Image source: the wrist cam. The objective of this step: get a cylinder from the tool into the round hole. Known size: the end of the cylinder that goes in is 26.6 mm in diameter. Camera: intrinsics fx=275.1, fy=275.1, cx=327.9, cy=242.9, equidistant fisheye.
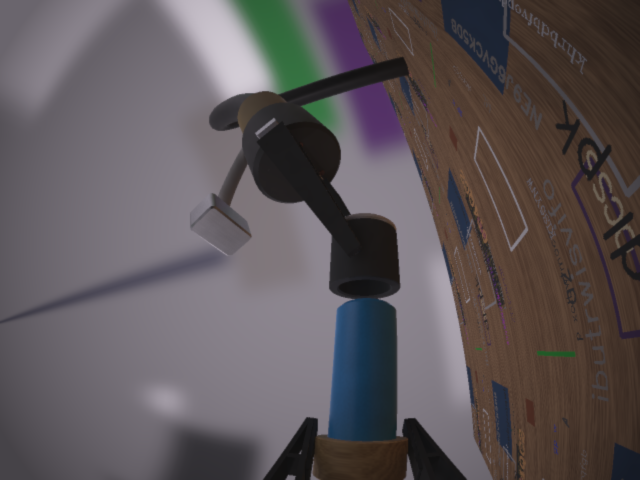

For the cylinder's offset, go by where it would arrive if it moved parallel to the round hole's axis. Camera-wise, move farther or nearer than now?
Farther

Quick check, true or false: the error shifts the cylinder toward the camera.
True

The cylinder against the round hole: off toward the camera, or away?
toward the camera

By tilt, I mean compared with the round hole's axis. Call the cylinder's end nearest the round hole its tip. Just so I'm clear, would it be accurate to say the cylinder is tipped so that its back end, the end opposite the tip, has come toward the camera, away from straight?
Yes

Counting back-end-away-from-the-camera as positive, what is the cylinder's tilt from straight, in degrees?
-7 degrees

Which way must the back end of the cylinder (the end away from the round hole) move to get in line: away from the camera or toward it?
Away from the camera

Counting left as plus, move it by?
0.9 mm

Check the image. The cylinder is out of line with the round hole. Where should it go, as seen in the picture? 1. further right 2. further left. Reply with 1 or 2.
2

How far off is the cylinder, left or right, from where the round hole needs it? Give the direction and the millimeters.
0.9 mm right
